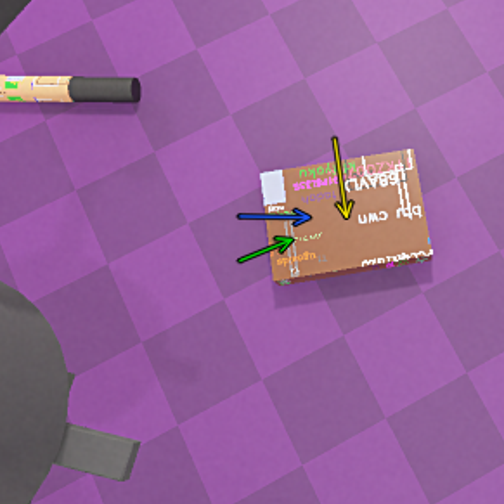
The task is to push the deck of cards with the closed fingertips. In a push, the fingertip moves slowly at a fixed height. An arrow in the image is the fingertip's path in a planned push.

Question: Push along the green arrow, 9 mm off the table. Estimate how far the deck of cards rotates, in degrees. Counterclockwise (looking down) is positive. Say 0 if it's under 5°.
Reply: 0
